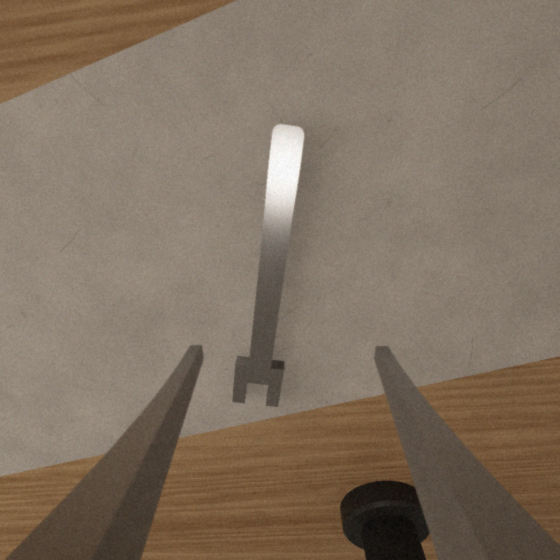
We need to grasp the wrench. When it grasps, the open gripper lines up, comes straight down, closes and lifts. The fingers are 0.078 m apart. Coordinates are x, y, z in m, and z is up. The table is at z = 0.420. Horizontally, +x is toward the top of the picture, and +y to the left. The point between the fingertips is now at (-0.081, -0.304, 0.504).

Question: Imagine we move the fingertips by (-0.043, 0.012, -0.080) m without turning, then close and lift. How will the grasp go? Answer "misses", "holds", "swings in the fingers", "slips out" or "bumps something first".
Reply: holds
